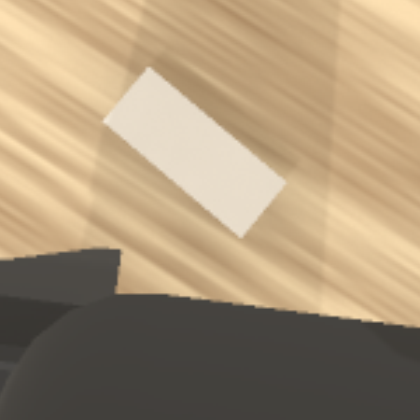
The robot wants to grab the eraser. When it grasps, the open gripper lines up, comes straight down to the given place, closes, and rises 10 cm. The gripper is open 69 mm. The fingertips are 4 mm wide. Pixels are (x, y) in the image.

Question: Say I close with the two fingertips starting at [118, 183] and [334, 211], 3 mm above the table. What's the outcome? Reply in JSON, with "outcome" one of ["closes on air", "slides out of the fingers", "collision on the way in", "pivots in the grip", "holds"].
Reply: {"outcome": "slides out of the fingers"}
